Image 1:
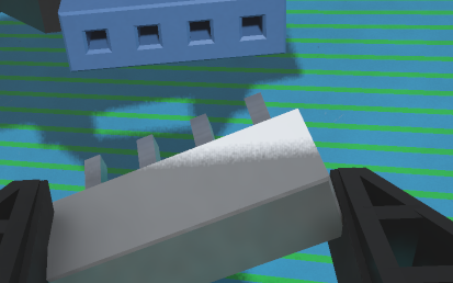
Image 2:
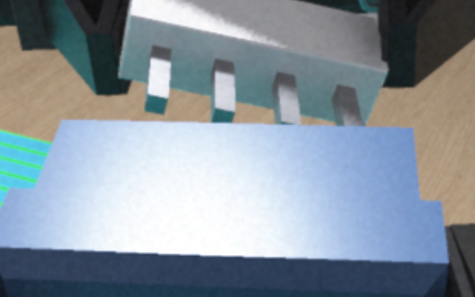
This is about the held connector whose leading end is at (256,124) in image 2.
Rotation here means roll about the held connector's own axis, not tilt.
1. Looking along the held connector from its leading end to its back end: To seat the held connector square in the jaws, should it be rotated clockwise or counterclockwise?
Counterclockwise
